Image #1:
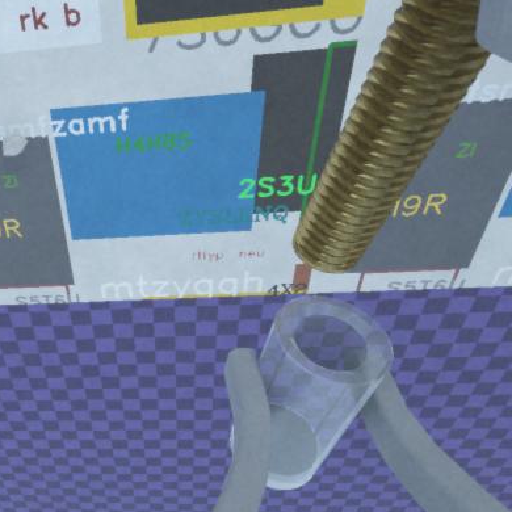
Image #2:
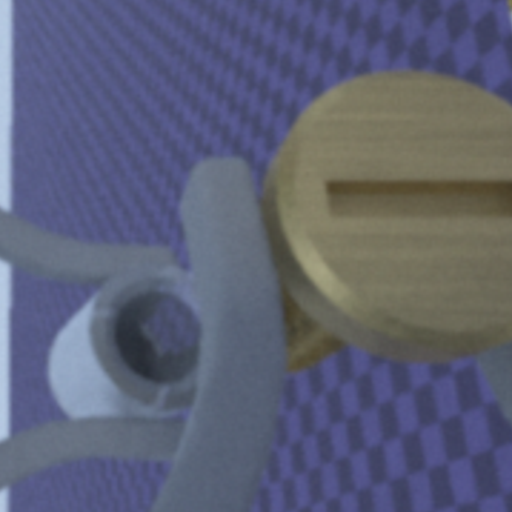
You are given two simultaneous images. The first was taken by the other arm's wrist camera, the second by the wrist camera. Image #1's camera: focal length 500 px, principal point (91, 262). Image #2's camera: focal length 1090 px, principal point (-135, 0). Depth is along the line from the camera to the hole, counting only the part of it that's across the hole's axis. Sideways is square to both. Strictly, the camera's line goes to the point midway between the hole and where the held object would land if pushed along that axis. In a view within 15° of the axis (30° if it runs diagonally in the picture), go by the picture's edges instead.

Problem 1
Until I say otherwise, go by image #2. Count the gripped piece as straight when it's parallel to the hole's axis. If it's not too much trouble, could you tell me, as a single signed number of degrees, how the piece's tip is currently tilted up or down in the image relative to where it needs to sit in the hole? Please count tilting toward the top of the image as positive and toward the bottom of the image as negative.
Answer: -4°
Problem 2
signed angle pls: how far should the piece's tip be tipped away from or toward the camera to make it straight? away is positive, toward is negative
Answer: -6°
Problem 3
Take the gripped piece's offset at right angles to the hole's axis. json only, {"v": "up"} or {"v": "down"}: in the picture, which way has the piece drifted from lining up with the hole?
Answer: {"v": "down"}
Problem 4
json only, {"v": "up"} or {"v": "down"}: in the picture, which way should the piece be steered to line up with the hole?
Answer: {"v": "up"}
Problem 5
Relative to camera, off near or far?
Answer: Far
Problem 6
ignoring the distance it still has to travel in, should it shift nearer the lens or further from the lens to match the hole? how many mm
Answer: nearer the lens, 15 mm
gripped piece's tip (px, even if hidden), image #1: (324, 249)
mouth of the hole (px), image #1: (332, 336)
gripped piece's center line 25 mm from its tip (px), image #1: (368, 168)
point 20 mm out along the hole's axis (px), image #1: (365, 275)
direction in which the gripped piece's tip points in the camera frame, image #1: [0.01, 0.63, 0.78]
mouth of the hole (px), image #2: (161, 334)
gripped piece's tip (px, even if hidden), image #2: (278, 326)
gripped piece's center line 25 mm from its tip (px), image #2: (311, 299)
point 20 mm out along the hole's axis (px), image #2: (189, 316)
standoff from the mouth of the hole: 12 mm
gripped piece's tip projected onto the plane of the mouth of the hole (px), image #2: (257, 337)
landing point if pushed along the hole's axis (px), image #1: (310, 282)
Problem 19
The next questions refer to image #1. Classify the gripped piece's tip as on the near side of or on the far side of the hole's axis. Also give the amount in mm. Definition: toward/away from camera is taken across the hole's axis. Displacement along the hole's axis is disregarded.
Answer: 14 mm to the far side
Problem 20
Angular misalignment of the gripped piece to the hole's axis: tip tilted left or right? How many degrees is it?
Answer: 4° left
